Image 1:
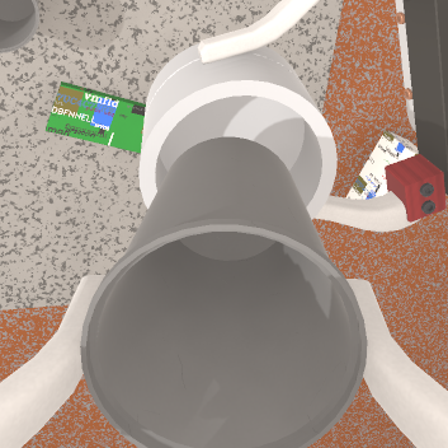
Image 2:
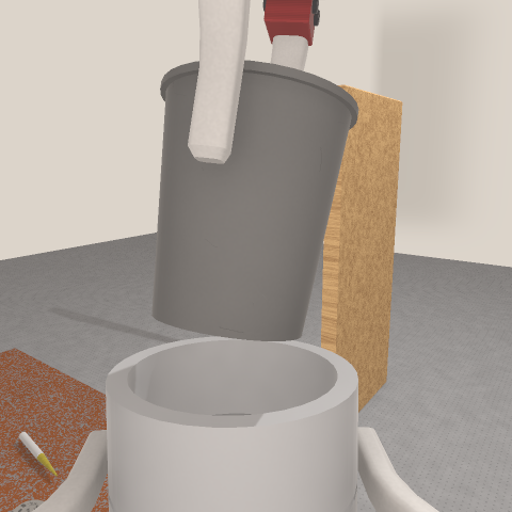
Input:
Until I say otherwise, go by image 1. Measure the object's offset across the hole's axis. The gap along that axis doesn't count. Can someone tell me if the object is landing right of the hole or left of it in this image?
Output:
It's landing left of it.

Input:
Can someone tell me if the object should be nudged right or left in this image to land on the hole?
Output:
It should be nudged right.

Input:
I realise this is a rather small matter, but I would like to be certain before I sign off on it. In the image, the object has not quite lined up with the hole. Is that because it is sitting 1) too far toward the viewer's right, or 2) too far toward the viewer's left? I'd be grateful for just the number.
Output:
2

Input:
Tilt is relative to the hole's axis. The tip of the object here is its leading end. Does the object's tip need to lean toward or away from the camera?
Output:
It needs to lean toward the camera.

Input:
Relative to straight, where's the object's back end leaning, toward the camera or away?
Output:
It's leaning toward the camera.

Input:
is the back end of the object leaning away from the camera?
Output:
no

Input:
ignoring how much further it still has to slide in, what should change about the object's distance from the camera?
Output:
make it closer

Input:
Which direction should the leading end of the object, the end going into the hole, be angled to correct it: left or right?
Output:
left

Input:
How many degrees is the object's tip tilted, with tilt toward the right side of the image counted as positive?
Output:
5.2°
